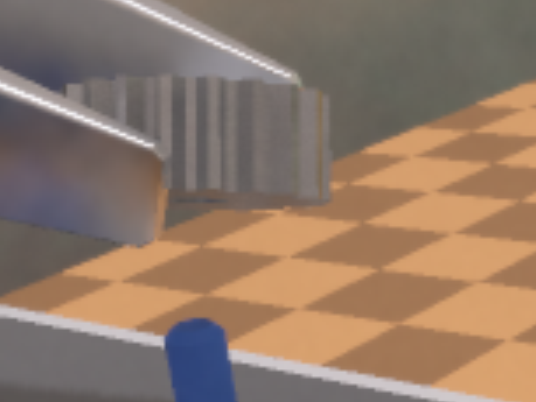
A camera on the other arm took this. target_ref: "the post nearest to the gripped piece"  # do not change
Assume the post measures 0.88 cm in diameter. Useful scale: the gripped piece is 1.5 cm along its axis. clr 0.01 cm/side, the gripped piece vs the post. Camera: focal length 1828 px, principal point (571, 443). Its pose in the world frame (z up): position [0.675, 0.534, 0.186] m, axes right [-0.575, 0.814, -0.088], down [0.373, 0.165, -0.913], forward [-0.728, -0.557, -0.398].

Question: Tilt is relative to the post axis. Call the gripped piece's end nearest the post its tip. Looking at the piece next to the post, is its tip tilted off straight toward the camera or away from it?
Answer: Its tip is tilted off toward the camera.

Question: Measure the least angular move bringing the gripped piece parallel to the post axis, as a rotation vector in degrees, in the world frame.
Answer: [-8, 20, 0]

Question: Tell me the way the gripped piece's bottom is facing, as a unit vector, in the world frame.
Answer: [0.34, 0.13, -0.93]

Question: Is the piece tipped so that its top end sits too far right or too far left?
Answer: right

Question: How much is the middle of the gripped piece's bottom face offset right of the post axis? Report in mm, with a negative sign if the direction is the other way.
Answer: +4

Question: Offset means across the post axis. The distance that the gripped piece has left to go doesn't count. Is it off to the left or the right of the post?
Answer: right

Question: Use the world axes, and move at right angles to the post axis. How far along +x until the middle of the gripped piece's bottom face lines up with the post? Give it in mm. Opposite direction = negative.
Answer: +6

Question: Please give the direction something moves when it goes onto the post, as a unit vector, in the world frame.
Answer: [0.00, 0.00, -1.00]

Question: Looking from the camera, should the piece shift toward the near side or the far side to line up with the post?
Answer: Near side
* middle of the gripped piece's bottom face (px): (197, 200)
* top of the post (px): (192, 325)
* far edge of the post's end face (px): (191, 319)
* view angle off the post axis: 72°
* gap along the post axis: 17 mm
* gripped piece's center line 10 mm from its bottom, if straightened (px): (185, 132)
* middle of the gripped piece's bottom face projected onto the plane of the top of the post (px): (216, 311)
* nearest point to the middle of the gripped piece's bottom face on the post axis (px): (171, 212)
